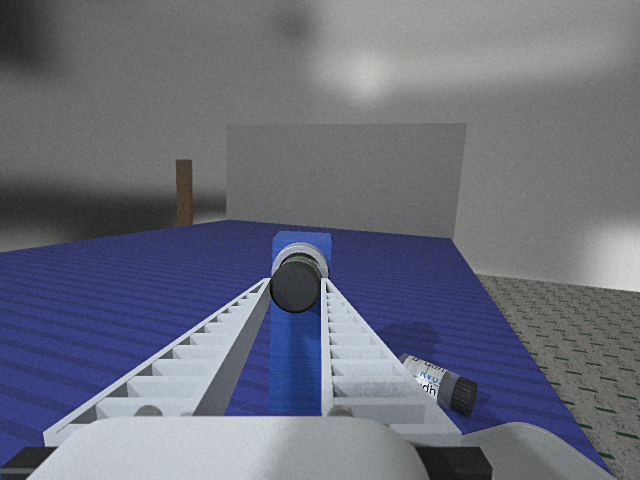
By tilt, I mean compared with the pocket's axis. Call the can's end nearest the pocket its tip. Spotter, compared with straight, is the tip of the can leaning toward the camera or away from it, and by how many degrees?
Away from the camera, 7°
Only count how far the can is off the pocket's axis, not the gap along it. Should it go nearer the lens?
Yes
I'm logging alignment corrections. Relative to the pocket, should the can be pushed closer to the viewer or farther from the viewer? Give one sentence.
It should be pushed closer to the viewer.
